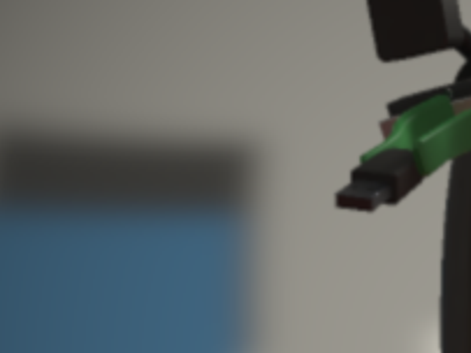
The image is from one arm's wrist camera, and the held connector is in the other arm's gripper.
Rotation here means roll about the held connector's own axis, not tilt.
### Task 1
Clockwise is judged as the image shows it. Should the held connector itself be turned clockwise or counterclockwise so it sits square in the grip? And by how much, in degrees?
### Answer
Counterclockwise, 19.0°
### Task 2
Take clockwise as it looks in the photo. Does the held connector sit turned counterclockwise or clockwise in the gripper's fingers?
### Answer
Clockwise
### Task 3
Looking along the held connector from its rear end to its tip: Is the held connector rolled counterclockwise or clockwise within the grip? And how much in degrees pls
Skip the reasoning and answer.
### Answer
Counterclockwise, 19.0°
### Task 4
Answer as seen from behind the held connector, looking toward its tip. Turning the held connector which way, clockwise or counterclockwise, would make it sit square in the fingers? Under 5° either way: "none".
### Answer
Clockwise
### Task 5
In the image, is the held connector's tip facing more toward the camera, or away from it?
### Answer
Toward
